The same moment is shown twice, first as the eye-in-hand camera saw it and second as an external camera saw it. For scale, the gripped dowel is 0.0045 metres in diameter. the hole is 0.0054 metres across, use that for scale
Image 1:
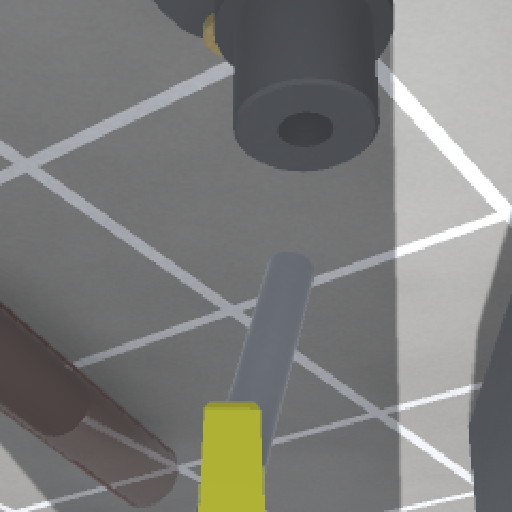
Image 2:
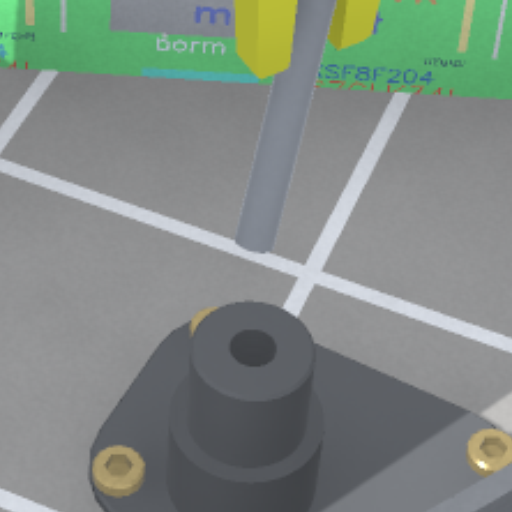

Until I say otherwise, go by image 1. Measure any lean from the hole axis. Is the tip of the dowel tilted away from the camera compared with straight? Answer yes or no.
yes
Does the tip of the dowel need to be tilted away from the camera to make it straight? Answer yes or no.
no
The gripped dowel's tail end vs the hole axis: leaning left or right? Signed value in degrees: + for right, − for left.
-10
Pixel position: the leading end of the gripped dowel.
(290, 270)
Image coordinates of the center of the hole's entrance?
(305, 129)
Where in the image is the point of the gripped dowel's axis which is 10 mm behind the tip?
(271, 342)
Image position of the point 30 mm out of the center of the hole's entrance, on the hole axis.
(311, 404)
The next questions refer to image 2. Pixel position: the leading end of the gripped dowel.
(254, 242)
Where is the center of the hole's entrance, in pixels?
(253, 347)
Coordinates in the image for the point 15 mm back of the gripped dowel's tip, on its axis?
(284, 120)
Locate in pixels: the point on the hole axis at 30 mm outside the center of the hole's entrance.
(270, 164)
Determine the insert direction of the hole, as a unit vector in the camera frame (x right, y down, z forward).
[-0.04, 0.77, 0.64]
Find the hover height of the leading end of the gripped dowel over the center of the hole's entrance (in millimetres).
16.2 mm
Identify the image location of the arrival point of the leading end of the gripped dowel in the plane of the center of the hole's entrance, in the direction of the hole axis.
(245, 337)
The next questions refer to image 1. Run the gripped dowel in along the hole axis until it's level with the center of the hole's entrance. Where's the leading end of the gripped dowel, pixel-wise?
(288, 129)
